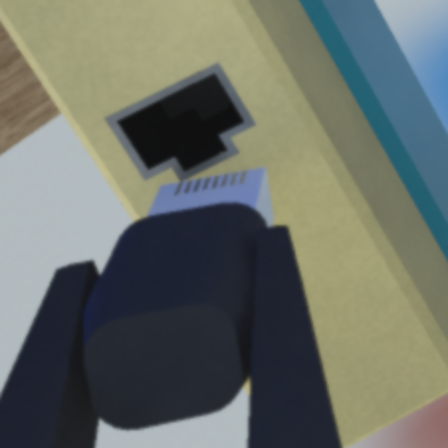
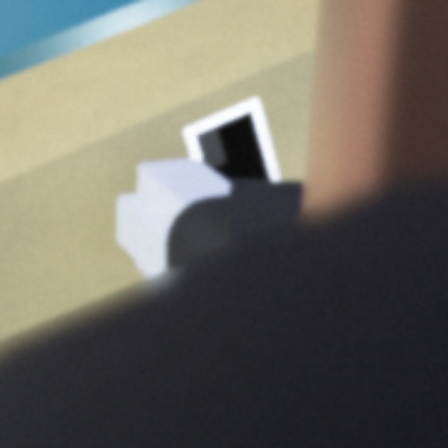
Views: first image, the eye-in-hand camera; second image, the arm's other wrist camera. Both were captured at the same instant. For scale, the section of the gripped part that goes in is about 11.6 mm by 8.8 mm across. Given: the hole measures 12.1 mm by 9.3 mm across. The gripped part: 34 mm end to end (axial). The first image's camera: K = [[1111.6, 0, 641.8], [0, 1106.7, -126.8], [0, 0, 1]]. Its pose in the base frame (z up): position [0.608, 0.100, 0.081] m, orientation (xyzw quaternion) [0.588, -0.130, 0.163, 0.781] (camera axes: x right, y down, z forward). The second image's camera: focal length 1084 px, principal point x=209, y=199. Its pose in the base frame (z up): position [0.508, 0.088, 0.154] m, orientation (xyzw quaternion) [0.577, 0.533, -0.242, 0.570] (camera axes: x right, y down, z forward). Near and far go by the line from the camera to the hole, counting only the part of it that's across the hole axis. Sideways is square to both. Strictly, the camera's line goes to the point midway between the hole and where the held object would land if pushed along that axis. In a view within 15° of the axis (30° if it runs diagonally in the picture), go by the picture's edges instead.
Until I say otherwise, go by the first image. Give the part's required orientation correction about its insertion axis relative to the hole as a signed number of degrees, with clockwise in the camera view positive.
-19°
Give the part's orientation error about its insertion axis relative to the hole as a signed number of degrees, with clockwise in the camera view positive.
19°
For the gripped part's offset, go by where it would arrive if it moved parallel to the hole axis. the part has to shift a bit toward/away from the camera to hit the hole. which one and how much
toward, 7.3 mm
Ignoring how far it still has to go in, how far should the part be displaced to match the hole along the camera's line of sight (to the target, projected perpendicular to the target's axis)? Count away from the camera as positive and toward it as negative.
-7.3 mm
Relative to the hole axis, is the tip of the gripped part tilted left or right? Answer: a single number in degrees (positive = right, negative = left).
1
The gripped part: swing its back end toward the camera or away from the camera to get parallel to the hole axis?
away
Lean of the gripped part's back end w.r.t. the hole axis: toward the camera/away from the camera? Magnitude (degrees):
2° toward
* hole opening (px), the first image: x=181, y=121
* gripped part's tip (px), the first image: x=218, y=201
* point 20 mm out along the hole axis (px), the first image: x=148, y=202
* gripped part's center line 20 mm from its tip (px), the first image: x=190, y=288
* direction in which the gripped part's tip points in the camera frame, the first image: [-0.23, -0.15, 0.96]
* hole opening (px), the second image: x=237, y=169
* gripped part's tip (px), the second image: x=164, y=211
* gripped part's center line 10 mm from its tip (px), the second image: x=203, y=246
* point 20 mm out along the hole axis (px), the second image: x=321, y=236
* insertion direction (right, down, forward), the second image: [-0.38, -0.34, 0.86]
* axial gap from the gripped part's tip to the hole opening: 2.7 mm
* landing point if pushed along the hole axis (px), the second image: x=156, y=202
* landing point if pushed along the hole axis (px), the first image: x=221, y=190
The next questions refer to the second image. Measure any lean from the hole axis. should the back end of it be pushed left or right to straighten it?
left
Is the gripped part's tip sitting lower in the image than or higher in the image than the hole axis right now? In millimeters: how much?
2.5 mm lower
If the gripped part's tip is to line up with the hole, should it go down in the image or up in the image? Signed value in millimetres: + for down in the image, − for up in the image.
-2.5
